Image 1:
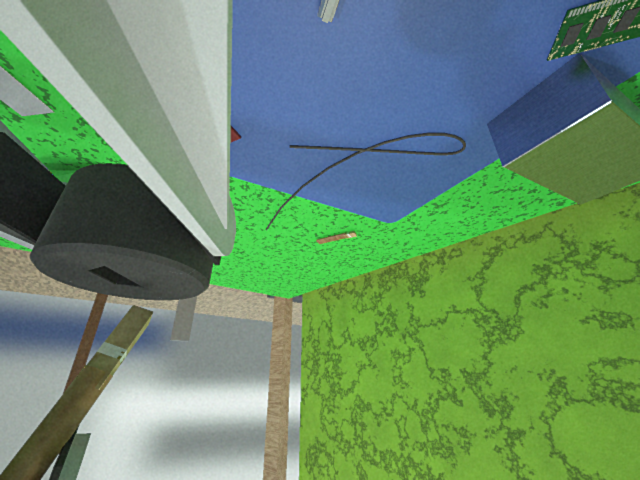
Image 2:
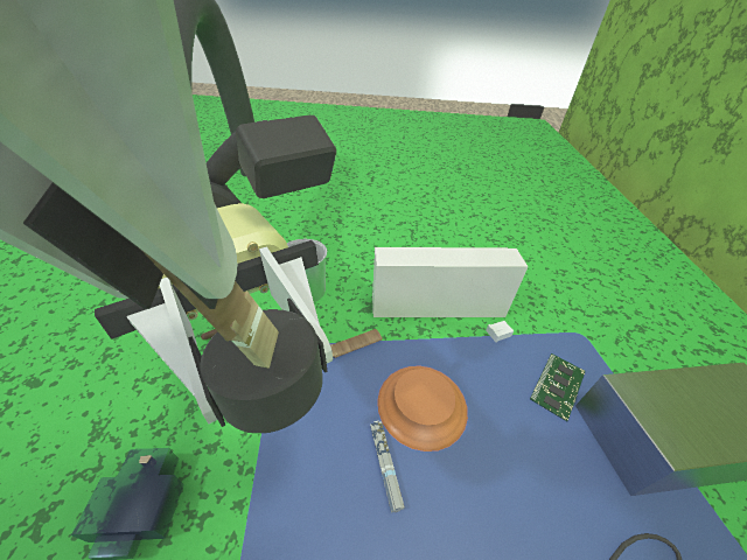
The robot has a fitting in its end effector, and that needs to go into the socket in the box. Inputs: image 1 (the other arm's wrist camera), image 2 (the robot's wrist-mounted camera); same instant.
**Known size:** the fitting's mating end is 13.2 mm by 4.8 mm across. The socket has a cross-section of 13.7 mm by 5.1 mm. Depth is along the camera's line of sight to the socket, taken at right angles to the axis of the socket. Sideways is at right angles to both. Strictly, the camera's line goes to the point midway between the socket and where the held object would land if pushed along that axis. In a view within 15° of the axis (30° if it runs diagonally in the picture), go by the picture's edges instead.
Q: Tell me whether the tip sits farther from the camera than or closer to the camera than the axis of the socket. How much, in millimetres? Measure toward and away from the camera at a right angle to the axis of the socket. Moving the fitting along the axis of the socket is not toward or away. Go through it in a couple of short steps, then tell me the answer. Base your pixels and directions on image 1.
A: Image 1: tip at [142, 313], socket at [114, 277]
Image 2: tip at [266, 351], socket at [251, 344]
Let g be the gap along the axis, d the offset away from image 1's camera, and s the offset to the right in image 1
s ≈ 7.6 mm
In image 1 it looks 7.1 mm out along the axis: 0.96 g + 0.28 d - 0.01 s = 7.1
In image 2 it looks -3.4 mm out along the axis: 0.69 g - 0.63 d - 0.37 s = -3.4
Solving: g = 5.5 mm, d = 6.9 mm
=> farther, 6.9 mm
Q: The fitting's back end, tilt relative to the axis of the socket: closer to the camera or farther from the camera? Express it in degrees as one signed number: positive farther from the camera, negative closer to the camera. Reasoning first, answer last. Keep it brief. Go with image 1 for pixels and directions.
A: If it were straight, the fitting would be seen about 79° from end-on
It's seen about 78° from end-on
Its back end leans 79 - 78 = 1° closer to the camera, so its tip points farther from the camera
=> -1
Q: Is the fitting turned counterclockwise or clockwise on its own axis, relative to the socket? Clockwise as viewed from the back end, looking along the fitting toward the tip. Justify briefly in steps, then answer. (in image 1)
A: Across its tip, its midline runs from [133, 309] to [151, 317]
Matched to the socket, that would run from [134, 310] to [150, 315]
So it's rolled about 32° clockwise
=> clockwise
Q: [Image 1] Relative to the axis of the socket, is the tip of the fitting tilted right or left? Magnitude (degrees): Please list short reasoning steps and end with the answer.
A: Tip at [142, 313]
30 mm back along its center line: [31, 463]
If it were straight, that would be at [97, 467]
The difference has a component of 70.7 px left
At about 6.89 px/mm, that's 70.7 / 6.89 = 10.3 mm
Its back end leans asin(10.3 / 30) = 20° that way, so its tip points right
=> right, 20°
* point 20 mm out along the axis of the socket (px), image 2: [235, 295]
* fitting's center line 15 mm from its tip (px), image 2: [235, 315]
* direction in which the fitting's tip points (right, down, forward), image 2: [0.33, 0.74, 0.59]
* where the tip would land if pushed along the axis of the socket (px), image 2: [270, 363]
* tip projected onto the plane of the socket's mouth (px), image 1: [148, 291]
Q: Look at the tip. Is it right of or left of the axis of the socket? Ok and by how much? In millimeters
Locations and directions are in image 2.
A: right, 3.2 mm
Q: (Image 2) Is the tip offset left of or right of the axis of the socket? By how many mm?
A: right, 3.2 mm
